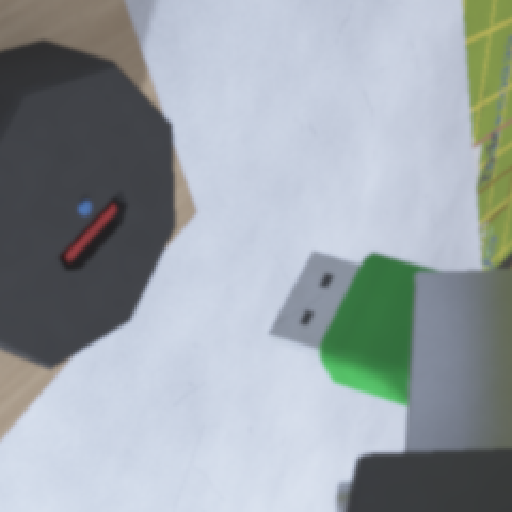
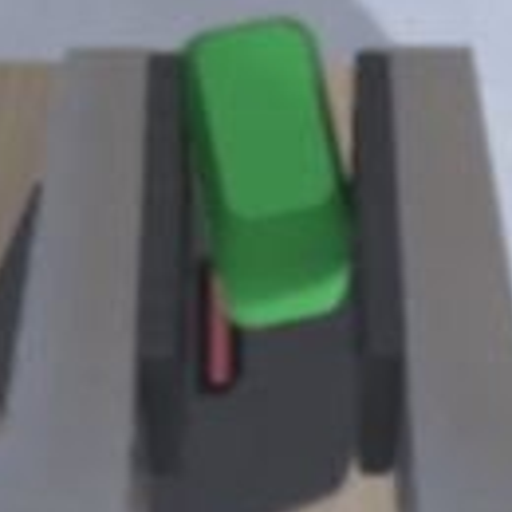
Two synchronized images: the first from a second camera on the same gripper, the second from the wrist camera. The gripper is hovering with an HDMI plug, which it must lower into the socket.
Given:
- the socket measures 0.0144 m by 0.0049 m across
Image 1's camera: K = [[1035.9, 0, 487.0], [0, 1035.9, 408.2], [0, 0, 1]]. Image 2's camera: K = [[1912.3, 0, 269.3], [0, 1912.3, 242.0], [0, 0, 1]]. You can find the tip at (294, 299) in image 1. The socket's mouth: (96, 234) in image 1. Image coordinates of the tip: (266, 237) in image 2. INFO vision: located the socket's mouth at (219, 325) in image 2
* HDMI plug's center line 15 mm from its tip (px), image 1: (390, 328)
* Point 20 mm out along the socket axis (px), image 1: (214, 277)
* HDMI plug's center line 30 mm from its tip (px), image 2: (265, 149)
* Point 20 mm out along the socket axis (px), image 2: (222, 295)
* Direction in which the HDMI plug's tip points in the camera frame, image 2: [0.00, 0.21, 0.98]
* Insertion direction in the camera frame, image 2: [-0.04, 0.18, 0.98]
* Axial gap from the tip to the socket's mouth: 3.00 cm
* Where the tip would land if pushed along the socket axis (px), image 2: (255, 291)
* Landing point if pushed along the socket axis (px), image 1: (119, 236)
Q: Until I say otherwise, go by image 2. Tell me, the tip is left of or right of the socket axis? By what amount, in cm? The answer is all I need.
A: Right, 0.36 cm
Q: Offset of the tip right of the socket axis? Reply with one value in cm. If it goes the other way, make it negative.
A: 0.36
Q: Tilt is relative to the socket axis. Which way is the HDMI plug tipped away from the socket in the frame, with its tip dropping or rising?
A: dropping
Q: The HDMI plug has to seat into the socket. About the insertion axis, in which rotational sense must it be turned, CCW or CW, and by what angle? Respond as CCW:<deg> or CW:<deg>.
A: CW:11
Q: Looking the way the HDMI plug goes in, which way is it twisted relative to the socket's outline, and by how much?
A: Counterclockwise, 11°
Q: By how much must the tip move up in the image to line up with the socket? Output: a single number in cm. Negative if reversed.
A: -0.35
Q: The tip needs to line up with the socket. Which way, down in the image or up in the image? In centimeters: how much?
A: Down, 0.35 cm
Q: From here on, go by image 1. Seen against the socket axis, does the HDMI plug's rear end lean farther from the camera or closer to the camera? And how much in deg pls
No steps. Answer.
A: Closer, 1 degree
